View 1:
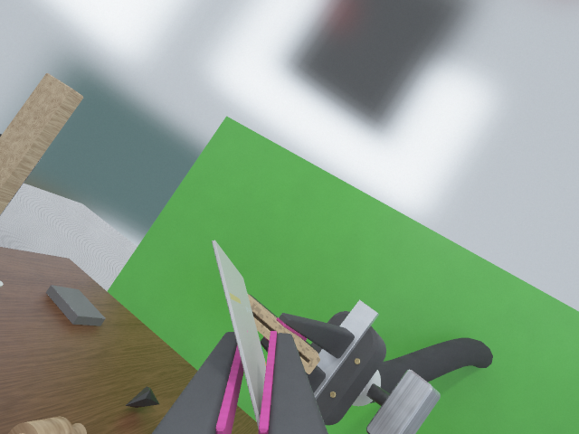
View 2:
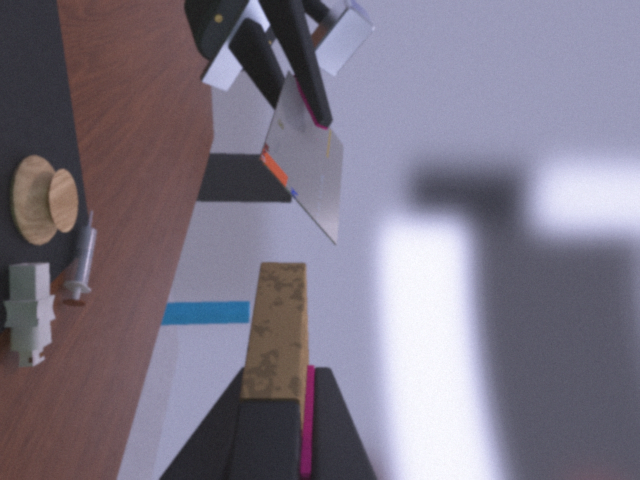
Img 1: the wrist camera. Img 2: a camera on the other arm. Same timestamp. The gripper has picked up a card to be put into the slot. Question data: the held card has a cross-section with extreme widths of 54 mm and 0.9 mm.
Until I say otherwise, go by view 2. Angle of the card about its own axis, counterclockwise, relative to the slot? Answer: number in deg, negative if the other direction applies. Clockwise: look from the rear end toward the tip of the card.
-35

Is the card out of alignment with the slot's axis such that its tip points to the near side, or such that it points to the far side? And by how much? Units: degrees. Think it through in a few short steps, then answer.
Tip at (300, 205)
50 mm back along its center line: (311, 143)
If it were straight, that would be at (305, 145)
The difference has a component of 2.8 px to the near side
At about 1.76 px/mm, that's 2.8 / 1.76 = 1.6 mm
Its rear end leans asin(1.6 / 50) = 2° that way, so its tip points to the far side
=> Far side, 2°

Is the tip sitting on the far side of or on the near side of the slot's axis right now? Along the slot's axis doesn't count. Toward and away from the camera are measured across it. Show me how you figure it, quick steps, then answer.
Tip at (300, 205), slot at (289, 340)
Gap along the axis ≈ 69.9 mm
Pushed straight in, it lands at (290, 346)
Its miss has a component of 6.7 px to the far side
Scale that way ≈ 1.97 px/mm
Offset = 6.7 / 1.97 = 3.4 mm
=> Far side

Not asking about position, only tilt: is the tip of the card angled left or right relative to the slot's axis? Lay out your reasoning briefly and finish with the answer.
Tip at (300, 205)
50 mm back along its center line: (311, 143)
If it were straight, that would be at (305, 145)
The difference has a component of 6.4 px right
At about 1.98 px/mm, that's 6.4 / 1.98 = 3.2 mm
Its rear end leans asin(3.2 / 50) = 4° that way, so its tip points left
=> Left

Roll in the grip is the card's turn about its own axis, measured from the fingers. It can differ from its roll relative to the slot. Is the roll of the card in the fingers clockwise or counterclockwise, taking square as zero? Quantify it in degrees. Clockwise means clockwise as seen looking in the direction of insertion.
Counterclockwise, 18°
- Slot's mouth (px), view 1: (274, 332)
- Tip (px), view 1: (257, 336)
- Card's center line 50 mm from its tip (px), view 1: (250, 342)
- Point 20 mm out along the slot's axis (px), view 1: (271, 334)
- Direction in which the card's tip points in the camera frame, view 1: [-0.03, 0.26, 0.97]
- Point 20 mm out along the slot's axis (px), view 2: (293, 289)
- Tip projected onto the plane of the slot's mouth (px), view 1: (270, 328)

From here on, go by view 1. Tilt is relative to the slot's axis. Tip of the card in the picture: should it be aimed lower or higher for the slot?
higher

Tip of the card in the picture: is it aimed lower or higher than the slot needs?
lower

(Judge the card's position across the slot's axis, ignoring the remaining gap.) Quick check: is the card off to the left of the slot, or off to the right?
It's off to the left.

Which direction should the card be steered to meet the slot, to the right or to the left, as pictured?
It should be steered to the right.
